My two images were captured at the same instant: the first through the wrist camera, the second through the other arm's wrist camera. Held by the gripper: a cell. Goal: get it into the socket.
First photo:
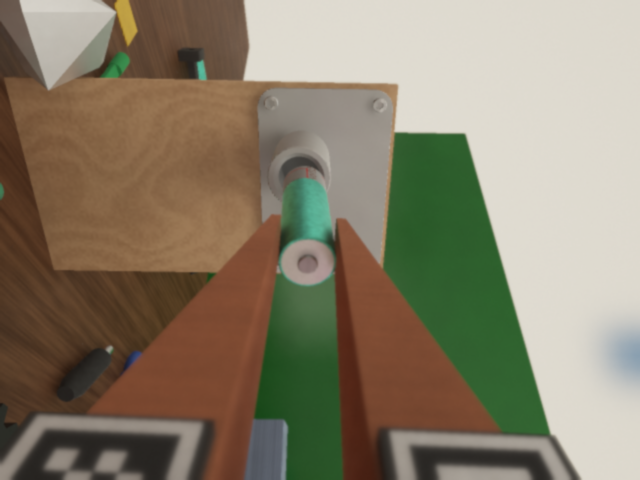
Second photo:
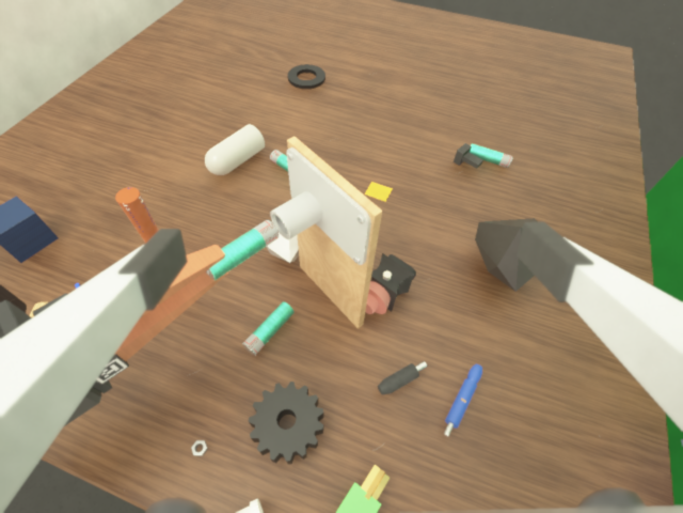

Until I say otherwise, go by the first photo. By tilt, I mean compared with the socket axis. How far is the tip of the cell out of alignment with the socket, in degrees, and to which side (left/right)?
3 degrees, left
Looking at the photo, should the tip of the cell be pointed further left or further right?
It should be pointed further right.
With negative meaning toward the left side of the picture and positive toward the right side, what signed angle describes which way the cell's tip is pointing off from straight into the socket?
-3°
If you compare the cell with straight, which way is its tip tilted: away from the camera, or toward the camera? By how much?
Toward the camera, 4 degrees
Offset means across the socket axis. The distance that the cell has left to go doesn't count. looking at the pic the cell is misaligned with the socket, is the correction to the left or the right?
to the left
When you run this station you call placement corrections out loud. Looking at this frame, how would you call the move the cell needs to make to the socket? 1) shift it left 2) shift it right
1
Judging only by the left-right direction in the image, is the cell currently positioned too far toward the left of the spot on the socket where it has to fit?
No
